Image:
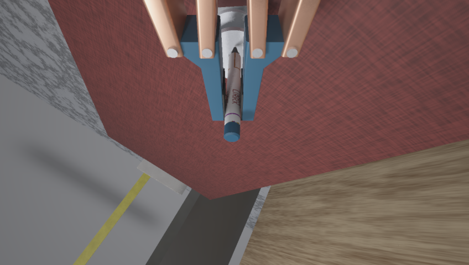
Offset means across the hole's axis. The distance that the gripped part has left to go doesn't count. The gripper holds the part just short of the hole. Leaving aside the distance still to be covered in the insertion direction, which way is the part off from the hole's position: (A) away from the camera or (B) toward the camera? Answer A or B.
B
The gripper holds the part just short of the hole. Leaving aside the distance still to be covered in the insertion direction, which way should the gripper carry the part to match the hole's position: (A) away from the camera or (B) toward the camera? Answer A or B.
A
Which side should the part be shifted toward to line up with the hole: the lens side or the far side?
the far side
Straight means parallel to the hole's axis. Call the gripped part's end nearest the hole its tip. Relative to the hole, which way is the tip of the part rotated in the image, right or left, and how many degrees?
Right, 3 degrees
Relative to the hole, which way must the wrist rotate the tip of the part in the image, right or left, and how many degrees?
Left, 3 degrees
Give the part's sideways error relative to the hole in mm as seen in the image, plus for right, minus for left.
+1.4 mm
